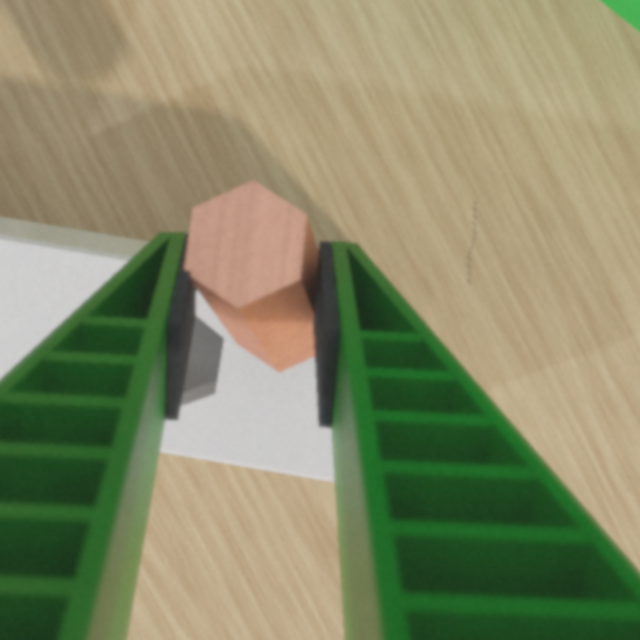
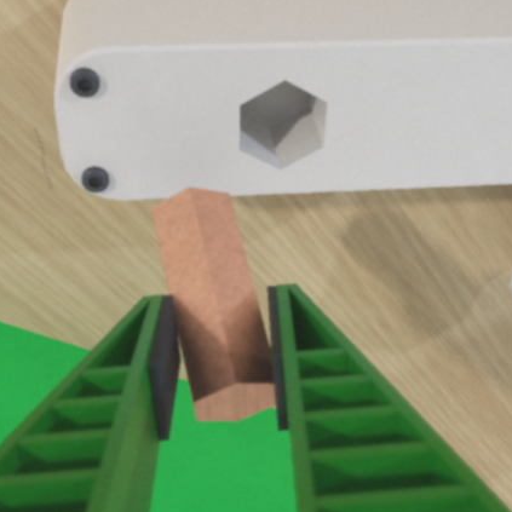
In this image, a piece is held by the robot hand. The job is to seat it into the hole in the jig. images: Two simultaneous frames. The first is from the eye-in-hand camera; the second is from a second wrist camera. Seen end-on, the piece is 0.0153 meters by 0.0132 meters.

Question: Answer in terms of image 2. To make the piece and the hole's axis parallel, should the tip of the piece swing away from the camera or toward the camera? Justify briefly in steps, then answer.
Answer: If it were straight, the piece would be seen about 34° from end-on
It's seen about 56° from end-on
Its back end leans 56 - 34 = 22° away from the camera, so its tip points toward the camera
So: away
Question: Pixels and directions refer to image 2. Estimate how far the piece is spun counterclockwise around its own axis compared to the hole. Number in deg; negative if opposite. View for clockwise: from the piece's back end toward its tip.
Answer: +5
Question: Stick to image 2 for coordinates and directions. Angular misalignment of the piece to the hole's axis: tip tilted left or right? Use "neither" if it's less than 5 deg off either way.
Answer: neither
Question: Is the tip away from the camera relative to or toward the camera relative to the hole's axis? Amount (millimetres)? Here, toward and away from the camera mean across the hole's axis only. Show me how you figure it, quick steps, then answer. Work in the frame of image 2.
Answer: Image 2: tip at x=192, y=213, hole at x=282, y=126
Image 1: tip at x=284, y=320, hole at x=171, y=357
Let g be the gap along the axis, d the offset away from image 2's camera, and s the offset to the right in image 2
s ≈ -18.2 mm
In image 2 it looks 9.5 mm out along the axis: 0.5 g + 0.86 d + 0.1 s = 9.5
In image 1 it looks -15.1 mm out along the axis: 0.22 g - 0.68 d + 0.7 s = -15.1
Solving: g = 10.7 mm, d = 6.9 mm
So: away, 6.9 mm
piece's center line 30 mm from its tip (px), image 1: x=253, y=258
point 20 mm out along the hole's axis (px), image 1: x=147, y=381
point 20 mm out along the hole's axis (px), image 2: x=300, y=189
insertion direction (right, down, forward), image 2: [-0.13, -0.65, 0.74]
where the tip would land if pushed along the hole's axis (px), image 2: x=188, y=179
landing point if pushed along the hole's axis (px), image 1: x=288, y=312
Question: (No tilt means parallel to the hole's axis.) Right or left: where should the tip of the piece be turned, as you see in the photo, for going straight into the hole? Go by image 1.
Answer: left
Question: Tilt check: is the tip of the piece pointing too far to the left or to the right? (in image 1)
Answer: right
